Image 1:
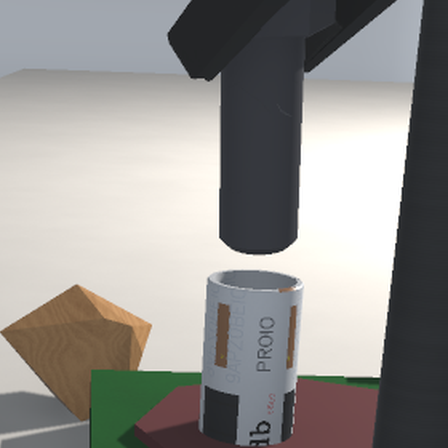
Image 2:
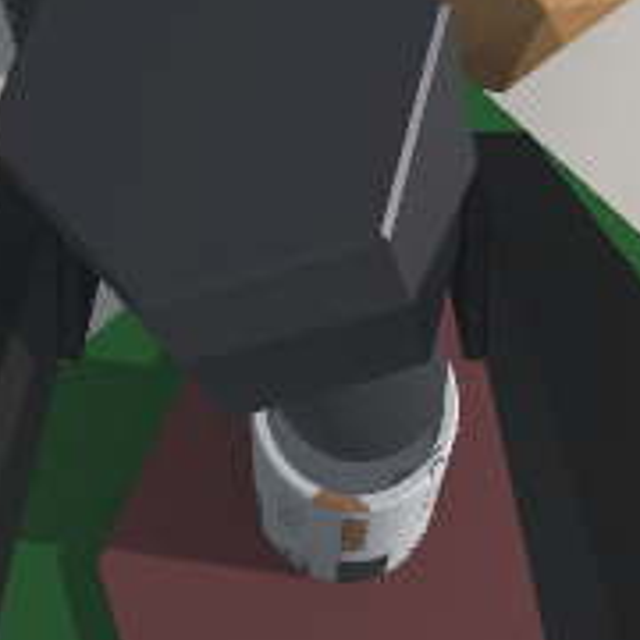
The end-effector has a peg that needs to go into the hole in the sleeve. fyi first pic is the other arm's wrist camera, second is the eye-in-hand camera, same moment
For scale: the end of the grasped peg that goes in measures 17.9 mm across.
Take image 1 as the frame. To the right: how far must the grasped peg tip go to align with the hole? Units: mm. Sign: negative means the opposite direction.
-0.1

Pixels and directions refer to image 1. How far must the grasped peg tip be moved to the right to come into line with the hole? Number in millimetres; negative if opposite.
-0.1

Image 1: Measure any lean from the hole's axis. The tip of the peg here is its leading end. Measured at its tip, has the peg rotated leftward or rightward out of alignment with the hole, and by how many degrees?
Rightward, 2.3°

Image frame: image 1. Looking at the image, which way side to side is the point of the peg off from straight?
Right

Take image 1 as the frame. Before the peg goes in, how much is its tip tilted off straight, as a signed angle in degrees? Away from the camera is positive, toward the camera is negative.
+9.3°

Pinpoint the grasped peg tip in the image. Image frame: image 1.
(258, 244)

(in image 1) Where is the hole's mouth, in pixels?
(255, 279)

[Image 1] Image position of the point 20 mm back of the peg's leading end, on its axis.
(260, 160)

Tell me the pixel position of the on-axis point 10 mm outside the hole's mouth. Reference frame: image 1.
(258, 237)

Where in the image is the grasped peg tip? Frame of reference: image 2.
(362, 373)

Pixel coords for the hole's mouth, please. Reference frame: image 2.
(354, 399)

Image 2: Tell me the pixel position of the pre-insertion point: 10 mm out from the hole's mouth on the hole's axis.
(357, 371)

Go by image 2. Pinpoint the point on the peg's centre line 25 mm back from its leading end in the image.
(330, 307)

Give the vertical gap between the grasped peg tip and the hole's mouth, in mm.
8.3 mm

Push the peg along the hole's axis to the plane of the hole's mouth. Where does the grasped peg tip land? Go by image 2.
(359, 396)

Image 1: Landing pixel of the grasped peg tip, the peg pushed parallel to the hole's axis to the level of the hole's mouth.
(255, 279)
